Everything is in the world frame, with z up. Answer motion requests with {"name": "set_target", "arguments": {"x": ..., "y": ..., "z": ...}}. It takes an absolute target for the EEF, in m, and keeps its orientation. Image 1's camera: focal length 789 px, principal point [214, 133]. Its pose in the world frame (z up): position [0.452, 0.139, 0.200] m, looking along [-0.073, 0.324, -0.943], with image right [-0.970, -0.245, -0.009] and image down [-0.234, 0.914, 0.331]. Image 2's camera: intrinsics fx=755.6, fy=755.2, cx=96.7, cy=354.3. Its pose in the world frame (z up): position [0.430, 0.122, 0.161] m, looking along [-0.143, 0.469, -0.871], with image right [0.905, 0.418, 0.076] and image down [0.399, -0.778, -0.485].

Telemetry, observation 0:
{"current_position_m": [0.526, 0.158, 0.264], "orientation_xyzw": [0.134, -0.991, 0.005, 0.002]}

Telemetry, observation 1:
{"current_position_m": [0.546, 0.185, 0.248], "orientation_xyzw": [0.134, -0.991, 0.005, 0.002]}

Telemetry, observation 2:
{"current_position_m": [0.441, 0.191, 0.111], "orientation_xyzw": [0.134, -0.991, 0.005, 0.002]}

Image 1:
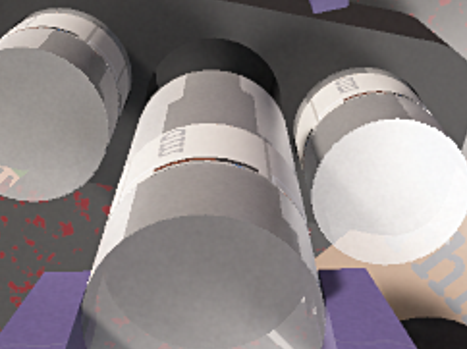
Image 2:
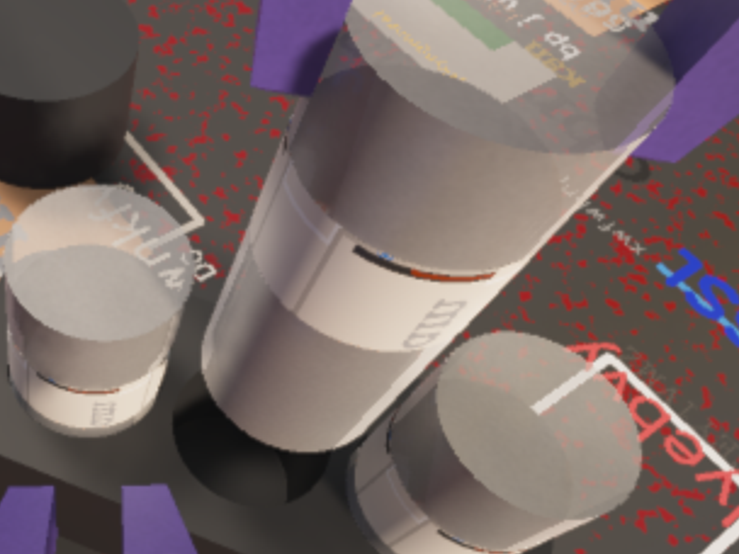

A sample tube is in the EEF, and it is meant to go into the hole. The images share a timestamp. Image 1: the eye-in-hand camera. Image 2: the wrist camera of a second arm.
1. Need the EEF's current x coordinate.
0.441

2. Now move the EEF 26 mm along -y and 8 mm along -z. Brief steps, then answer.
Now at [0.441, 0.191, 0.111]
Move by [0.000, -0.026, -0.008]
x: 0.441 + 0.000 = 0.441
y: 0.191 - 0.026 = 0.165
z: 0.111 - 0.008 = 0.103
=> {"name": "set_target", "arguments": {"x": 0.441, "y": 0.165, "z": 0.103}}

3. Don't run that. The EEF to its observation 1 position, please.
{"name": "set_target", "arguments": {"x": 0.546, "y": 0.185, "z": 0.248}}

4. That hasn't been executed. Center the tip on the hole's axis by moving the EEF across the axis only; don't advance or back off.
{"name": "set_target", "arguments": {"x": 0.441, "y": 0.191, "z": 0.111}}
